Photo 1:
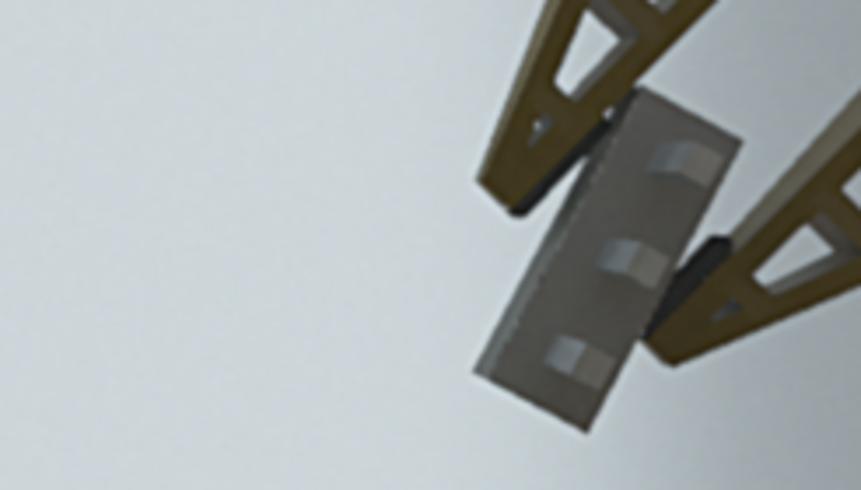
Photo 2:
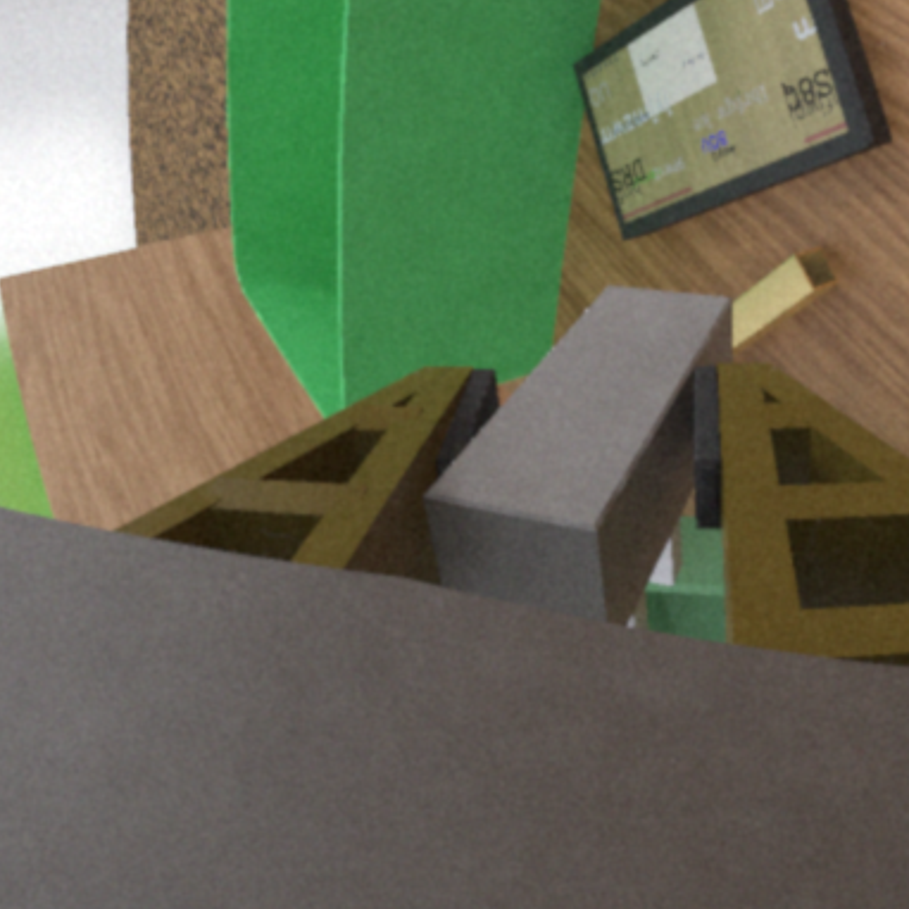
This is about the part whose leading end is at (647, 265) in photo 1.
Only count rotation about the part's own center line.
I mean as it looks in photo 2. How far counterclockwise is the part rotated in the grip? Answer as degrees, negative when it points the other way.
-16
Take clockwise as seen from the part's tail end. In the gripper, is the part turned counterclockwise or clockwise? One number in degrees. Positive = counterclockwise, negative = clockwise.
-16
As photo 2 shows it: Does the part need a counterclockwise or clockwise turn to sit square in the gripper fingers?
Counterclockwise
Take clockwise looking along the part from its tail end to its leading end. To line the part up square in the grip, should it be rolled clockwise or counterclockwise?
Counterclockwise
